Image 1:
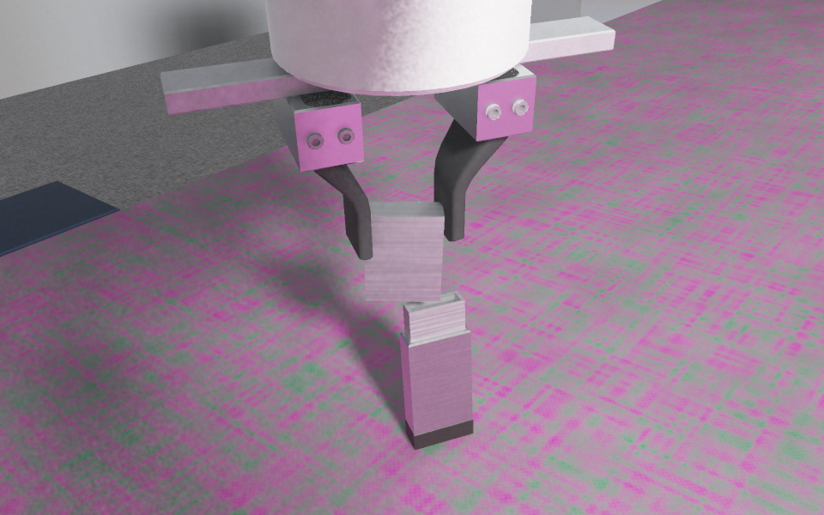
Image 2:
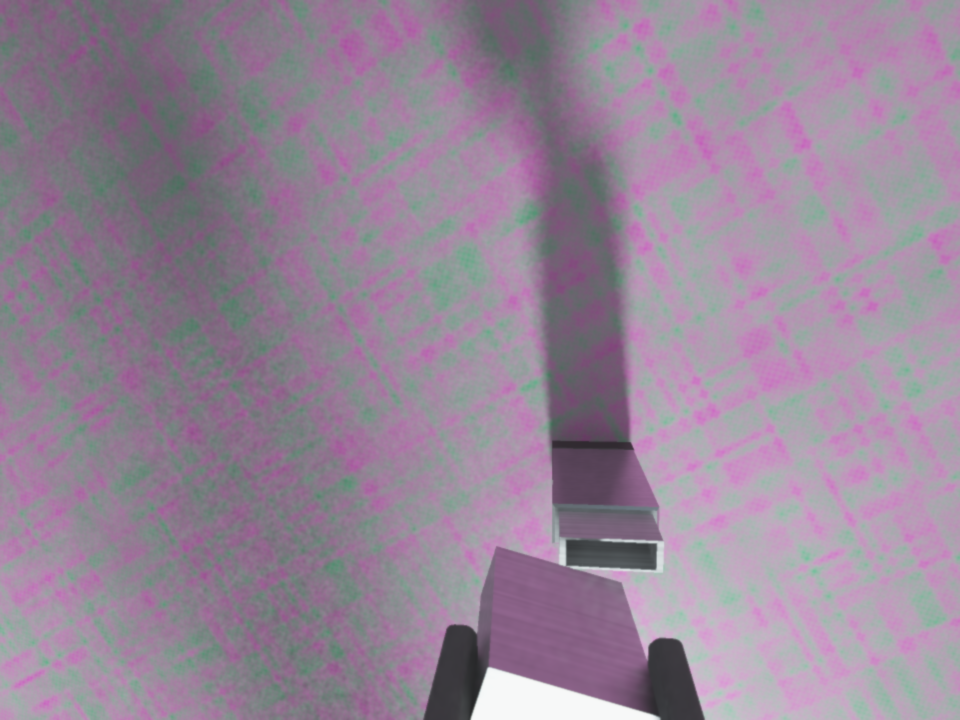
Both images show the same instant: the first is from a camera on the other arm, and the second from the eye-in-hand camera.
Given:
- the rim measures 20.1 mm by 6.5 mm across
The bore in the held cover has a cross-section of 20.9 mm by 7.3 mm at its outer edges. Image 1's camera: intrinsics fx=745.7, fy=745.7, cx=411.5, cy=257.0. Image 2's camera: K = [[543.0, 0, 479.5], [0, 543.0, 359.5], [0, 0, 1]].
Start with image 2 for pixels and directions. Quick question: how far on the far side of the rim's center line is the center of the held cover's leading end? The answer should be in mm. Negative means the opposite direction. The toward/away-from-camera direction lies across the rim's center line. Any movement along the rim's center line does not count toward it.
2

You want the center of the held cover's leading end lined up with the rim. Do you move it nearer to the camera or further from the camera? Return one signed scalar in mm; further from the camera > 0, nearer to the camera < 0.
-2

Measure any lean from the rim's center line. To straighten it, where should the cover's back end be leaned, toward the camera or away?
It should be leaned toward the camera.

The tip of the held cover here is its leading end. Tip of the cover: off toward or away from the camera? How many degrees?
Toward, 2°

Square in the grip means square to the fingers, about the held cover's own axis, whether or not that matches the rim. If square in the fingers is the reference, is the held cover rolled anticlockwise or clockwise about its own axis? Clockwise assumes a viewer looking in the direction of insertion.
clockwise

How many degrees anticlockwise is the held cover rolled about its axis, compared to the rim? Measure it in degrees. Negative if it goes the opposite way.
-17
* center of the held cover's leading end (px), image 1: (402, 293)
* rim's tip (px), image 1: (433, 301)
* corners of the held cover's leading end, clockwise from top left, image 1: (365, 284), (437, 285), (440, 302), (365, 302)
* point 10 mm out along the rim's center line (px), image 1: (432, 276)
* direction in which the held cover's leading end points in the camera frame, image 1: [-0.03, 0.87, 0.49]
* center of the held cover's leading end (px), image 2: (550, 587)
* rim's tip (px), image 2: (610, 554)
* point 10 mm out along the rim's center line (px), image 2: (616, 582)
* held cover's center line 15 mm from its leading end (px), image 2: (556, 643)
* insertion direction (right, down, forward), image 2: [0.13, -0.16, 0.98]
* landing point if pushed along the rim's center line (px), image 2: (550, 565)
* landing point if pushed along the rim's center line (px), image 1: (403, 313)
